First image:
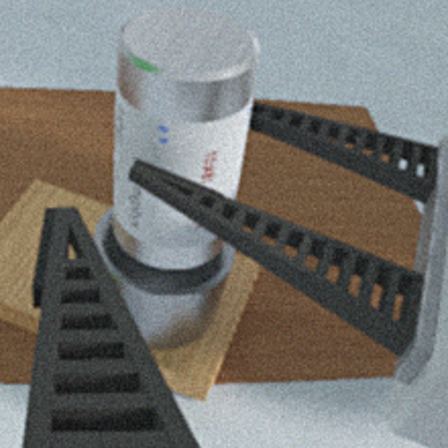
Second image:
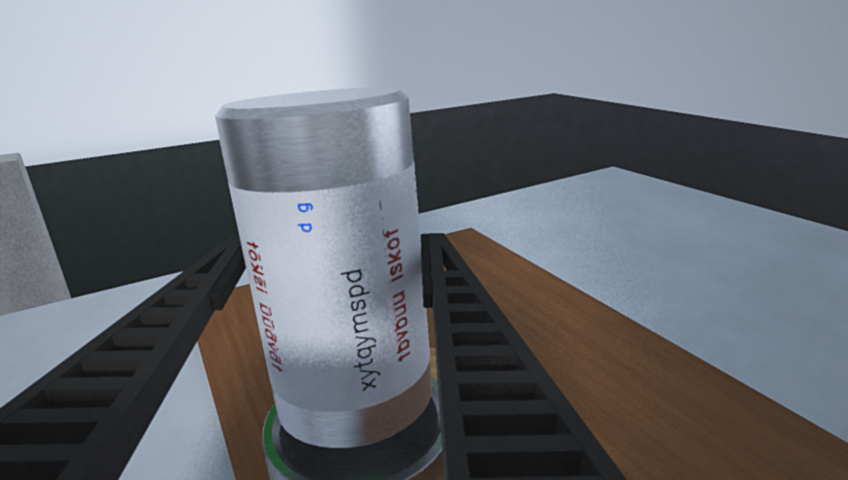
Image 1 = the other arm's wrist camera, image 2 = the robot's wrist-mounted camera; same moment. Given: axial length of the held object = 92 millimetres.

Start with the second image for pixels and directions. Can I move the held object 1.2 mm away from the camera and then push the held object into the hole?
No. Tilt the held object's top 4° toward the camera, pivoting on its bottom. Then make that move, and slide it straight in.
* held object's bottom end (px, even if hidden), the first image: (170, 228)
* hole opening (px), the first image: (165, 241)
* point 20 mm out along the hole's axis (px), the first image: (172, 207)
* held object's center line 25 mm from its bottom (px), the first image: (175, 184)
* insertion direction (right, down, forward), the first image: [-0.10, 0.72, 0.69]
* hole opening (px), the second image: (359, 414)
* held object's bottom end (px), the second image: (356, 397)
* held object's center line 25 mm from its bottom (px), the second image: (346, 327)
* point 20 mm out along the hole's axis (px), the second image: (353, 364)
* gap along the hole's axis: 8.2 mm
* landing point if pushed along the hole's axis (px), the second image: (358, 417)
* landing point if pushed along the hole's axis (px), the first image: (168, 242)
